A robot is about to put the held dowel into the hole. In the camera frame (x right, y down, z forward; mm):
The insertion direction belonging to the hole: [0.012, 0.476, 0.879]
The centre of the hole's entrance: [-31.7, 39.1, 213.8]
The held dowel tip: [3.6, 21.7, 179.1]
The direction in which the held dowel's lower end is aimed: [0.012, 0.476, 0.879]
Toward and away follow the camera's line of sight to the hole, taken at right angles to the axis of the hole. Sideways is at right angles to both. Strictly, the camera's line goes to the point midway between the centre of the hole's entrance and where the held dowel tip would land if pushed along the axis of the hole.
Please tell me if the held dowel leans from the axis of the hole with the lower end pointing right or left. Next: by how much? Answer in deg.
0 degrees
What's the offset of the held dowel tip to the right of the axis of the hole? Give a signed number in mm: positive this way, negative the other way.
34.4
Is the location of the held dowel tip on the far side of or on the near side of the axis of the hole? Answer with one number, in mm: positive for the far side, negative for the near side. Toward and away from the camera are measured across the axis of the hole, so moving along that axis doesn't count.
-9.7
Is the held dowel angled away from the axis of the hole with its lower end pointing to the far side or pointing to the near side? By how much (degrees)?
0 degrees
